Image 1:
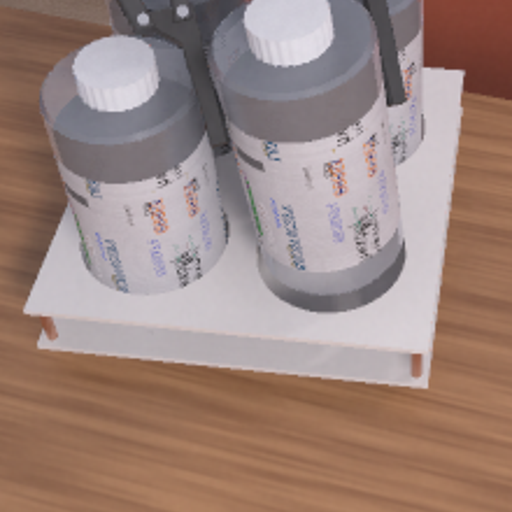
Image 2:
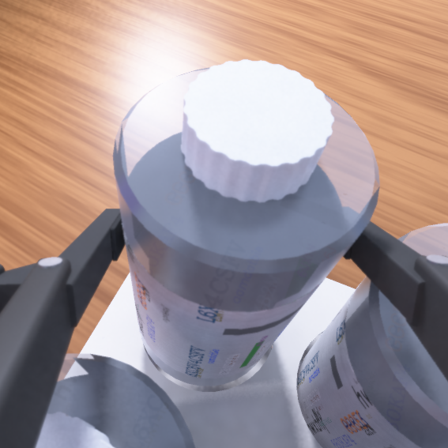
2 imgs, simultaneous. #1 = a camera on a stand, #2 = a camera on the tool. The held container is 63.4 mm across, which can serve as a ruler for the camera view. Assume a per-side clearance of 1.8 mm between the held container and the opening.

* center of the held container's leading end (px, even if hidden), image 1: (332, 240)
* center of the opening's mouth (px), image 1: (331, 252)
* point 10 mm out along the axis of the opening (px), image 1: (330, 238)
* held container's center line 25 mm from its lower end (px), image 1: (325, 203)
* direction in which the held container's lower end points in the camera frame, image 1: [0.09, 0.68, 0.73]
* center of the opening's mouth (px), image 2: (207, 320)
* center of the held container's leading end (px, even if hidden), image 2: (204, 317)
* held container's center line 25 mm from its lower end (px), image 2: (209, 298)
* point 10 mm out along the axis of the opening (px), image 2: (207, 313)
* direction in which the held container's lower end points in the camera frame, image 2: [-0.06, 0.52, 0.85]
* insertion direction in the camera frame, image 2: [0.02, 0.54, 0.84]
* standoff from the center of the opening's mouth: 7 mm
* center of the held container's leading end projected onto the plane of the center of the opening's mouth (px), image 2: (204, 322)
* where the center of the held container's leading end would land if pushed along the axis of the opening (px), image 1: (333, 249)
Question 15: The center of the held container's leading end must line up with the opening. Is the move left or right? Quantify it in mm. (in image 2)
1 mm right
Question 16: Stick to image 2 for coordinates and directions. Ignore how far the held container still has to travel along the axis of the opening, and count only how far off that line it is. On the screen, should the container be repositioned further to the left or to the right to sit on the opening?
It should be repositioned further to the right.
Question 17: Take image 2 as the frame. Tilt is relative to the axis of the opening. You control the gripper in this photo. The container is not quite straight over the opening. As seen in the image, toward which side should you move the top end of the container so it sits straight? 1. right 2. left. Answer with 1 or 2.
2
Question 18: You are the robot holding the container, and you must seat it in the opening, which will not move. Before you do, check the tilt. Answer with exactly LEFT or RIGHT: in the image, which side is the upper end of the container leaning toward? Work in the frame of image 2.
RIGHT
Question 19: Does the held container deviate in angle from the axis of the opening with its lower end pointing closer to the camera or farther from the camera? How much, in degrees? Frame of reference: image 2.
1° farther
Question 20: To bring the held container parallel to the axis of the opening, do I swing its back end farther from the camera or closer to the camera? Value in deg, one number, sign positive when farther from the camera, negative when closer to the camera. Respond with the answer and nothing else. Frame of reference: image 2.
+1
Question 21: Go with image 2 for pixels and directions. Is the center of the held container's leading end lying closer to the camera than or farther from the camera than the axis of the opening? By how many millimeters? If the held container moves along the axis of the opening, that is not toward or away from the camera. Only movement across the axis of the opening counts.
1 mm closer
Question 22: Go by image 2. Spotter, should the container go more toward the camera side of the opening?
No
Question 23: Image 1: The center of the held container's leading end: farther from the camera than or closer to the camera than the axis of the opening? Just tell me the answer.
farther
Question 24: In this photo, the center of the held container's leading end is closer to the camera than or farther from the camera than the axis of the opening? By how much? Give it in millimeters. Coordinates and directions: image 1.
1 mm farther
